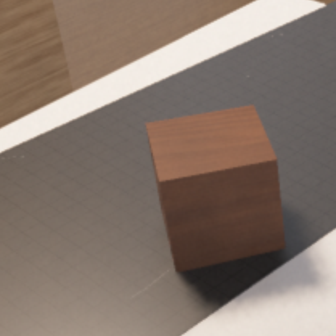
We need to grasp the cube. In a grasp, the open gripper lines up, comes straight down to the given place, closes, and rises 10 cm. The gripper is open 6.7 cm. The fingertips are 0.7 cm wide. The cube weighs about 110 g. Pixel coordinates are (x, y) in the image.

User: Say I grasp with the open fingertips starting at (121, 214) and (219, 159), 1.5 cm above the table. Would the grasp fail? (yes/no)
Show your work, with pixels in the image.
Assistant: Way in: clear.
The fingers overlap it by 4.2 cm from their tips.
They only catch its edge, so the first finger pushes it aside.
Answer: yes
